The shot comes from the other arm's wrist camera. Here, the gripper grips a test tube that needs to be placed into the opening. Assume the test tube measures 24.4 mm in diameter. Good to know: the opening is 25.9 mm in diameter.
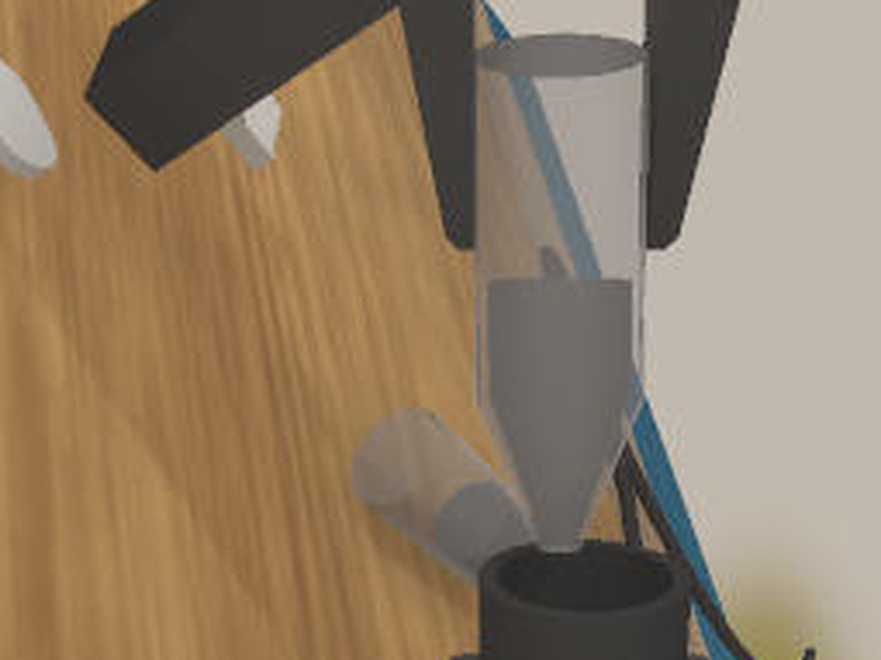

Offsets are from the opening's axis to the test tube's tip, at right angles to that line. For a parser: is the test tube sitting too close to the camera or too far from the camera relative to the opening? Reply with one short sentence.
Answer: It is too far from the camera.
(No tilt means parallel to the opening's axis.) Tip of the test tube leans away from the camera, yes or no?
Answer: No
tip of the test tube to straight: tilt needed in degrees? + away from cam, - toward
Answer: +10°
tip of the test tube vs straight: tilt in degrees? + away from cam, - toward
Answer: -10°
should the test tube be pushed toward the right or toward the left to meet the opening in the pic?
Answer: toward the right
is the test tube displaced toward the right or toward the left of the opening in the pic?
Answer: toward the left
